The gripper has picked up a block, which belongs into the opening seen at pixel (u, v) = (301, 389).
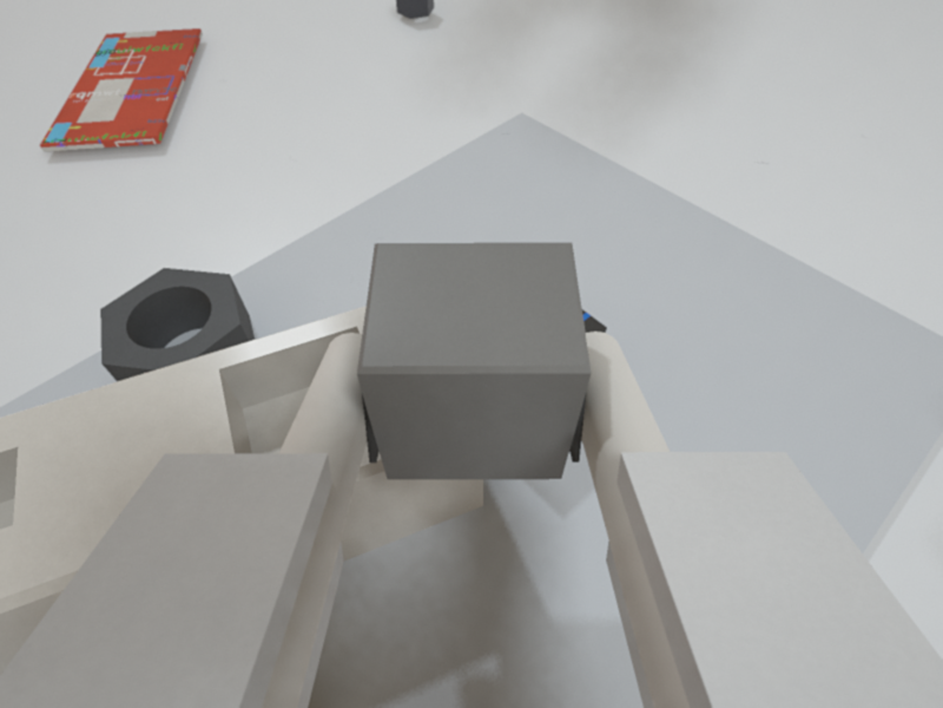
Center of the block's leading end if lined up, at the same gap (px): [292, 368]
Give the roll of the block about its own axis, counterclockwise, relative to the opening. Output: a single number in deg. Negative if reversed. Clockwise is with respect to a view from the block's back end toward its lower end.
-22.3
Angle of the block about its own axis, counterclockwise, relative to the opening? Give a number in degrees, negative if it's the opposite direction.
-22.3
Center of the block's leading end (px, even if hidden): [474, 420]
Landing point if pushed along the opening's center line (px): [474, 440]
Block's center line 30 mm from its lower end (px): [473, 328]
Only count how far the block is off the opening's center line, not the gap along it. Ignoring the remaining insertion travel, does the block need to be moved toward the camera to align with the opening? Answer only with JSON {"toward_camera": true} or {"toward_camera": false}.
{"toward_camera": false}
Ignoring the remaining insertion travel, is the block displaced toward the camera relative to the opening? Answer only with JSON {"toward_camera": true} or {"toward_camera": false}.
{"toward_camera": true}
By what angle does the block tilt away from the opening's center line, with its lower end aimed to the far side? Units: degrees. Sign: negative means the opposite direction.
1.4
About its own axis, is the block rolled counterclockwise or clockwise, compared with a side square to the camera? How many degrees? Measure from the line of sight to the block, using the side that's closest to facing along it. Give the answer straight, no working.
0.0°
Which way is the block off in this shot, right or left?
It's off to the right.
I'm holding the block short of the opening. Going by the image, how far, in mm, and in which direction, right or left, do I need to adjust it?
33.8 mm, left
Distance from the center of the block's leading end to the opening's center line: 41.6 mm
